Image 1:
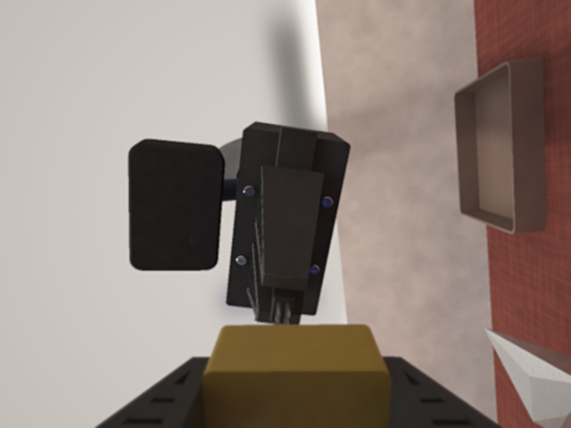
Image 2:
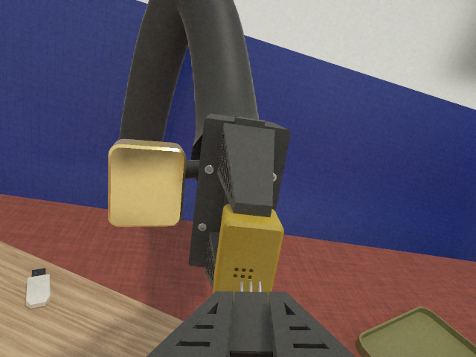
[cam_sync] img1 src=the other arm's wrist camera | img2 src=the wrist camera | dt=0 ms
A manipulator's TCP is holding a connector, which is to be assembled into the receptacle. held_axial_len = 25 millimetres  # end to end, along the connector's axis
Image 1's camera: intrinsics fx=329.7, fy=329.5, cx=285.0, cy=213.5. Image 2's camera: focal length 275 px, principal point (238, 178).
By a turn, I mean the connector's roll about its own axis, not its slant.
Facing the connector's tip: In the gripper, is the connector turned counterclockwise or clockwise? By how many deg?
0°
